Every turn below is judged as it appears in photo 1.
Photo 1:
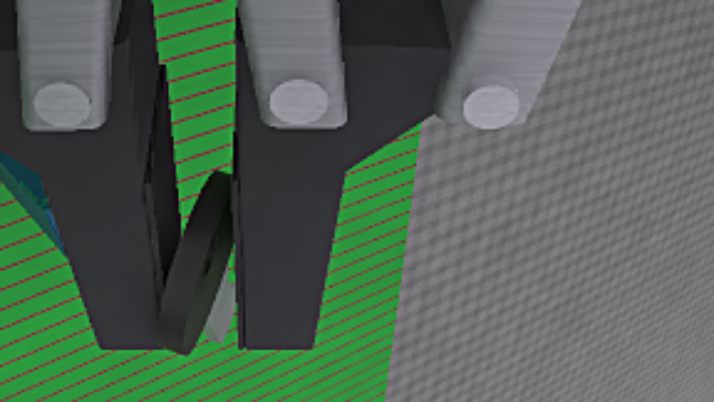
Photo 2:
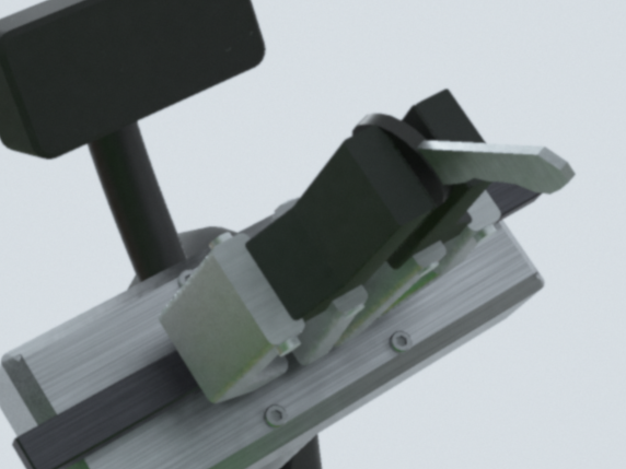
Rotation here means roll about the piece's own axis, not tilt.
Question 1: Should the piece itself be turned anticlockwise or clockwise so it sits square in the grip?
Anticlockwise
